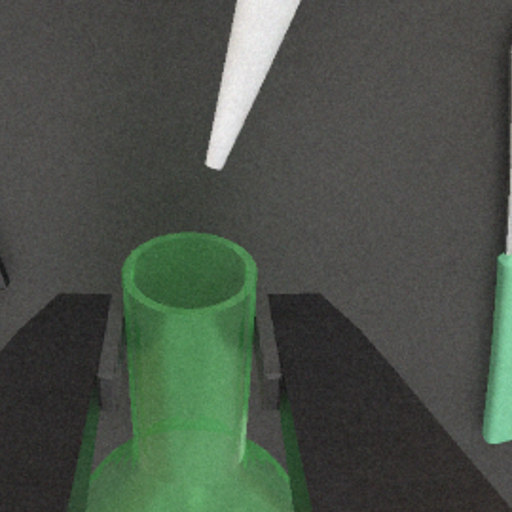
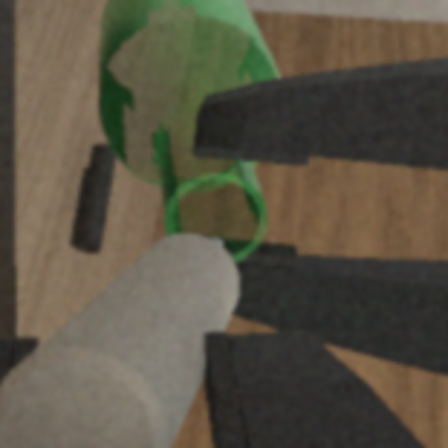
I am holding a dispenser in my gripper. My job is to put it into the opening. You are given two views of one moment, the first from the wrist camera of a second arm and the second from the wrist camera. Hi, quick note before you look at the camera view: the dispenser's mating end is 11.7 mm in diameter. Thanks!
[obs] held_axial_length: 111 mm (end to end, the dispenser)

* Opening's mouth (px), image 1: (189,271)
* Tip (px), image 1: (213,165)
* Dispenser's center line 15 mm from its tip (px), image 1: (247,61)
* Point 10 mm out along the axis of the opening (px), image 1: (189,214)
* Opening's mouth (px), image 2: (216,220)
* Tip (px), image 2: (215,244)
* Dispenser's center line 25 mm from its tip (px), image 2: (199,267)
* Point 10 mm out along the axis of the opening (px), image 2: (221,244)
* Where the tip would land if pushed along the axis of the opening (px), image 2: (207,204)
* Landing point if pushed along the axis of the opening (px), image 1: (211,263)

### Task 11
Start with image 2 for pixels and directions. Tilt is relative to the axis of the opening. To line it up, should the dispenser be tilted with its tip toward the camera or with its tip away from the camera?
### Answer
Tilt it 20° with its tip toward the camera.

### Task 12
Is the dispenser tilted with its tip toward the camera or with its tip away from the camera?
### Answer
It's tilted 20° with its tip away from the camera.

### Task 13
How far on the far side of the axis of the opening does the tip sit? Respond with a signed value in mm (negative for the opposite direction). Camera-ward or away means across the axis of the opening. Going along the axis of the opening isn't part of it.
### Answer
-3.6

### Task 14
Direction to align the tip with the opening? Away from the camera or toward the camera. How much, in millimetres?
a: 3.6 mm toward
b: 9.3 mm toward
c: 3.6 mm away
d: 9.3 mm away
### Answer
c

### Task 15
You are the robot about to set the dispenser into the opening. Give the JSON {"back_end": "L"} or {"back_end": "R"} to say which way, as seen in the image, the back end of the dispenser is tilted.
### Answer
{"back_end": "L"}

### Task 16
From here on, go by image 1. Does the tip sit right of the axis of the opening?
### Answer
Yes

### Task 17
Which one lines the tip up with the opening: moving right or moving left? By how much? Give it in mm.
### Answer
3.2 mm left

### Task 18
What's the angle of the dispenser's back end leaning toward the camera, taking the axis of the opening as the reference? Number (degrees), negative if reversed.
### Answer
-13
